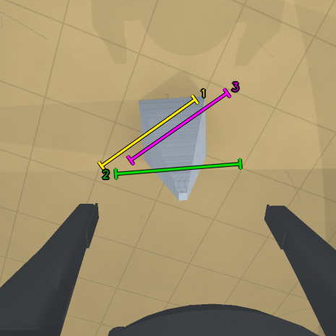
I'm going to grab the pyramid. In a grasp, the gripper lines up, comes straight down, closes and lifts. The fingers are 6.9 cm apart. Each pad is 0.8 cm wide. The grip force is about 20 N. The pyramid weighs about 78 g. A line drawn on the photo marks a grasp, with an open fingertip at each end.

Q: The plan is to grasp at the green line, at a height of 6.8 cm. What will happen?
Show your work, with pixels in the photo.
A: Open fingertips: (115, 173) and (240, 163)
Way in: clear.
The fingers overlap it by 2.6 cm from their tips.
Width at the pads: 1.6 cm
Once gripped, the pads press on it about 15° from head-on.
Weight: about 78 g
Center of mass: (175, 141), 0.1 cm horizontally from the middle of where it's gripped
The pads can hold that.
Answer: It's held firmly, and lifts cleanly.
